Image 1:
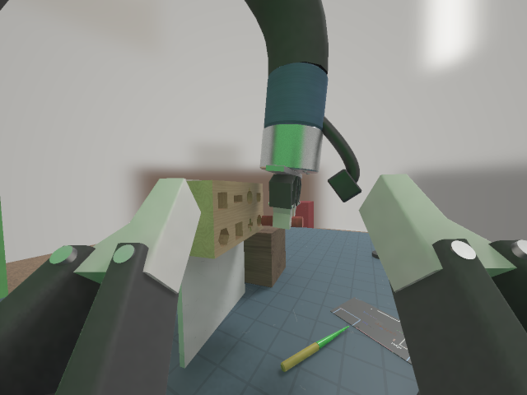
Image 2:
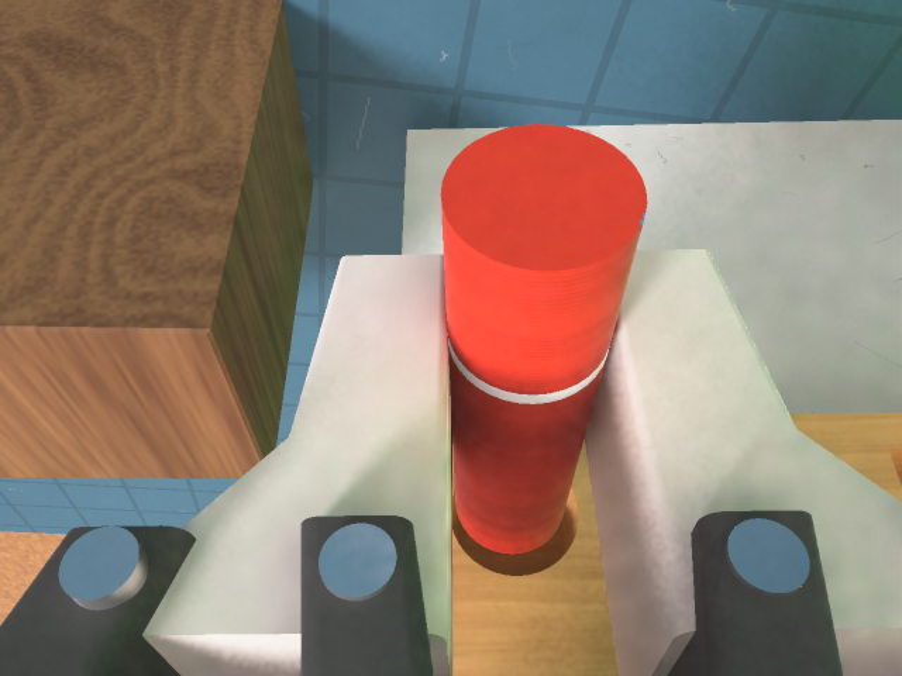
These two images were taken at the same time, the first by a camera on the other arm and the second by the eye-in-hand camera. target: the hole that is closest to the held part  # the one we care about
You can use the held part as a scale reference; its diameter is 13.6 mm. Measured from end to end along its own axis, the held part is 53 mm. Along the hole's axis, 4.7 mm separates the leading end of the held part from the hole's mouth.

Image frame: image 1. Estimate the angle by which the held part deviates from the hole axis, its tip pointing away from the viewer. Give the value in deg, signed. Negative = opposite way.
0
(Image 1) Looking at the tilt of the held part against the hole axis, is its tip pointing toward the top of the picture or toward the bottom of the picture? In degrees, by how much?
0°
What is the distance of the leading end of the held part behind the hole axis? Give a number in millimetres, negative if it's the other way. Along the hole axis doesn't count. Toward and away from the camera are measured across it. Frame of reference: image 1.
0.7
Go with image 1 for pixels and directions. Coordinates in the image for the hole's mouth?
[259, 220]
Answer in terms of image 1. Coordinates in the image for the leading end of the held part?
[262, 220]
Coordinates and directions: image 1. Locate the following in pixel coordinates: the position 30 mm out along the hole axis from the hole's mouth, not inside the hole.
[280, 221]
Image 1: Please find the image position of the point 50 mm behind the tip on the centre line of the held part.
[300, 222]
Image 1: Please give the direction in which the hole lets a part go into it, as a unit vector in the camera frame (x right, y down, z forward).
[-0.94, 0.01, 0.33]
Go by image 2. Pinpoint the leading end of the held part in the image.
[509, 500]
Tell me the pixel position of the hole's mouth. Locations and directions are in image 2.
[514, 511]
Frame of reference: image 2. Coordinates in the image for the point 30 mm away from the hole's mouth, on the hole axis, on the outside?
[528, 396]
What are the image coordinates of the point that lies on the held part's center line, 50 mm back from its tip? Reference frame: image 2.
[539, 223]
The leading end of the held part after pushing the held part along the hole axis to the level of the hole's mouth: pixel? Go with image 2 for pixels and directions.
[508, 514]
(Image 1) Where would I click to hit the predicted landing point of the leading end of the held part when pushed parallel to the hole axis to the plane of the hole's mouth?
[259, 220]
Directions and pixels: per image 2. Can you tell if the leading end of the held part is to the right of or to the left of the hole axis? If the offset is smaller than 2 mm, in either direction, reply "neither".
neither
